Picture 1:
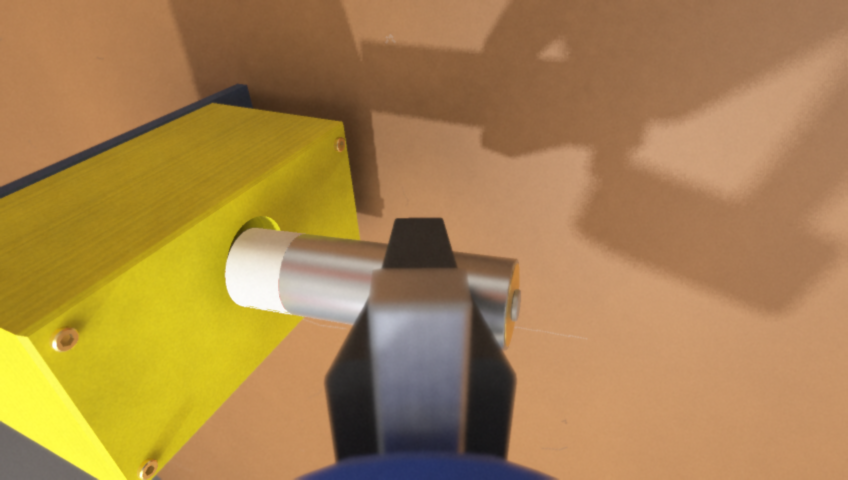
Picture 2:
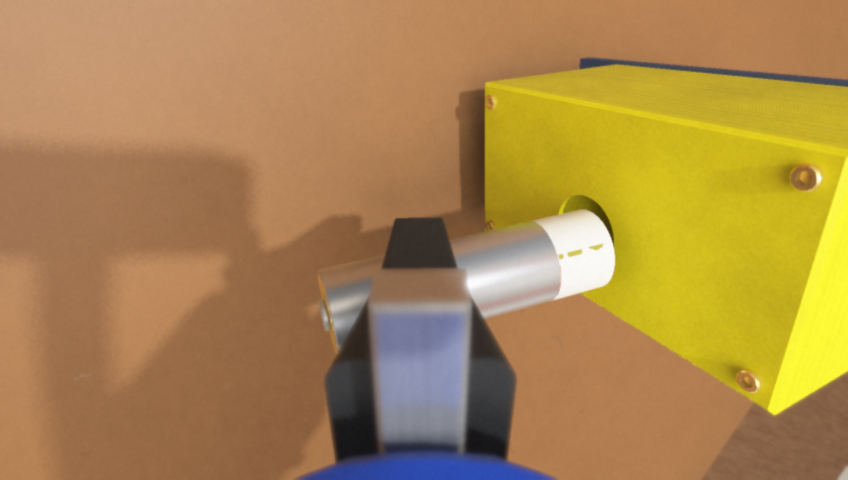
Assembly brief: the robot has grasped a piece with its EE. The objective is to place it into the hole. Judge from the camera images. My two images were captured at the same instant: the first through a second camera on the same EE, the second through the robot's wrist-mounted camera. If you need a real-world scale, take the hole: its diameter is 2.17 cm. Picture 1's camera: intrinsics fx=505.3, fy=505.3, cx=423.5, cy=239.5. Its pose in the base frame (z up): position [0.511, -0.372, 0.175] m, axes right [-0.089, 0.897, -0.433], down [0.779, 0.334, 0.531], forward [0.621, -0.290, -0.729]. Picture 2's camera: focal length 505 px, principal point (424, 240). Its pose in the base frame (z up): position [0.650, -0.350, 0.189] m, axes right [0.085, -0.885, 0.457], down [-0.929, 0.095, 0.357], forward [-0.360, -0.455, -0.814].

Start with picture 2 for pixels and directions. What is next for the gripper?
Tilt the piece's tail end 2.9° down in the image and 7.7° towards the camera, pivoting on its leading end. Shift the piece 4 mm up in the image and 5 mm away from the camera. Then guide it straight in.
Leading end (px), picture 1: (250, 266)
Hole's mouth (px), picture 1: (256, 254)
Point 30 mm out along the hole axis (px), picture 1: (346, 279)
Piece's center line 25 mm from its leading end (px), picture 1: (334, 279)
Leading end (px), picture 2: (589, 248)
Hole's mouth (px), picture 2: (583, 233)
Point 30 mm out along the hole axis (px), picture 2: (493, 260)
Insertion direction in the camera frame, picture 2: [0.89, -0.24, 0.39]
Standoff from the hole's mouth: 4 mm
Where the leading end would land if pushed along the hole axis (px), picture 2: (600, 244)
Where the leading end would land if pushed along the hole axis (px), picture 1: (240, 263)
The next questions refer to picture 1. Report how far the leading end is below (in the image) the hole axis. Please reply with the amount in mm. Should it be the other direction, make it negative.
4
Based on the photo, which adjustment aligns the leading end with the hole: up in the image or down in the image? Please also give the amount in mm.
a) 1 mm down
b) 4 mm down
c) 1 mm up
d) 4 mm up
d
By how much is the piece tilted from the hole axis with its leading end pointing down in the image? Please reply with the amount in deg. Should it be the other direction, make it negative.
7.1
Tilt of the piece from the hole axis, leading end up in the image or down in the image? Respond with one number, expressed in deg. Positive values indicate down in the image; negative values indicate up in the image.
7.1
